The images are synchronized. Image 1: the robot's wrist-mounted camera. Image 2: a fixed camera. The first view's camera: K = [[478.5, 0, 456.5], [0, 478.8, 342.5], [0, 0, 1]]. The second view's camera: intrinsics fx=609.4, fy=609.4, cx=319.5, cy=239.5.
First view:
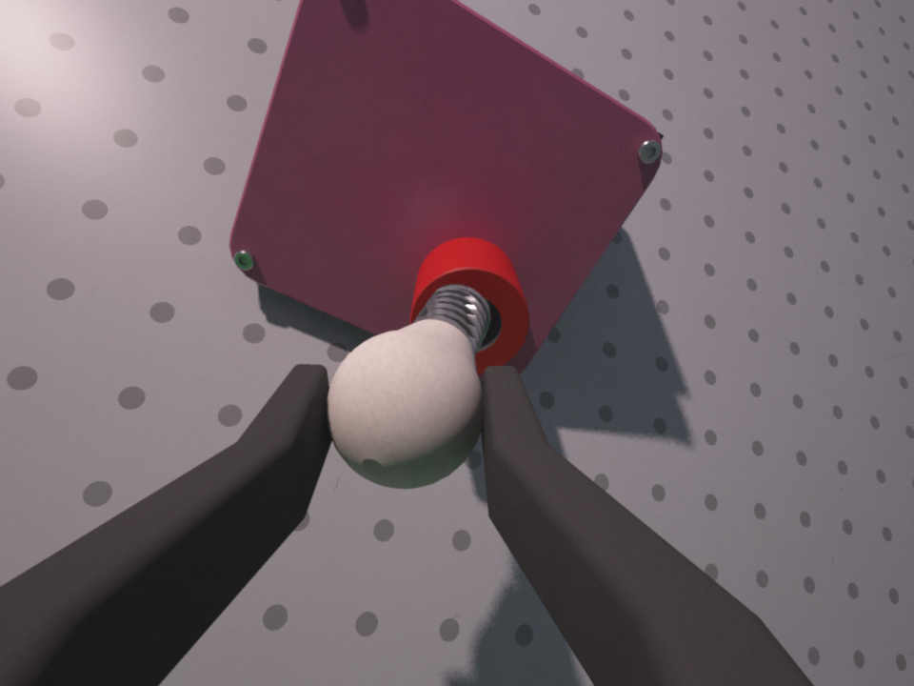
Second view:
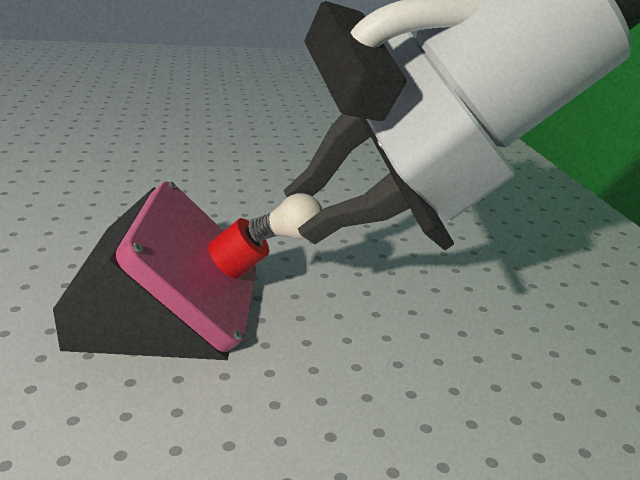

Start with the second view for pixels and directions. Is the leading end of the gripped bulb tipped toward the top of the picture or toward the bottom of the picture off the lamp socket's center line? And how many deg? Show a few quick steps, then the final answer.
Leading end at (254, 230)
30 mm back along its center line: (300, 216)
If it were straight, that would be at (293, 199)
The difference has a component of 17.9 px toward the bottom of the picture
At about 1.8 px/mm, that's 17.9 / 1.8 = 9.9 mm
Its back end leans asin(9.9 / 30) = 19° that way, so its leading end points toward the top of the picture
=> Up, 19 deg

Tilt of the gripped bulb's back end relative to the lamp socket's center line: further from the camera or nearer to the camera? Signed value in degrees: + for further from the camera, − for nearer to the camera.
-6

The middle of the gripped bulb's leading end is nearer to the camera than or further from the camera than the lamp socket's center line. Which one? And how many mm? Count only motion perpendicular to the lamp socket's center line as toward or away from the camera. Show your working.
The second view: leading end at (254, 230), lamp socket at (253, 236)
The first view: leading end at (460, 311), lamp socket at (469, 325)
Let g be the gap along the axis, d the offset away from the second view's camera, and s the offset downward in the second view
s ≈ -2.6 mm
In the second view it looks 2.7 mm out along the axis: 0.92 g + 0.39 d = 2.7
In the first view it looks -1.7 mm across the axis (right is positive): 0.65 d - 0.76 s = -1.7
Solving: g = 5.3 mm, d = -5.7 mm
=> Nearer, 5.7 mm

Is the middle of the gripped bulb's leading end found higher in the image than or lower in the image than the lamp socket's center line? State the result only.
Higher
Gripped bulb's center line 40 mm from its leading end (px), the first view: (380, 454)
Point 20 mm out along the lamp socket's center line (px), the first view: (473, 370)
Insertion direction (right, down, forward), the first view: [-0.01, -0.47, 0.88]
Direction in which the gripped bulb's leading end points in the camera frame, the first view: [0.30, -0.58, 0.76]
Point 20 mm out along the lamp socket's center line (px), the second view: (278, 216)
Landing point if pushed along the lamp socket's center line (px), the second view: (248, 235)
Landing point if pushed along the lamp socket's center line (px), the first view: (460, 301)

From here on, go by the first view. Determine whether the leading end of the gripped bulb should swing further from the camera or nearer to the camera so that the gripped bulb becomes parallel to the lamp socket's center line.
Further

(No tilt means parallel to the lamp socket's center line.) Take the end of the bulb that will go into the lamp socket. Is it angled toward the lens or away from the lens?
Toward the lens
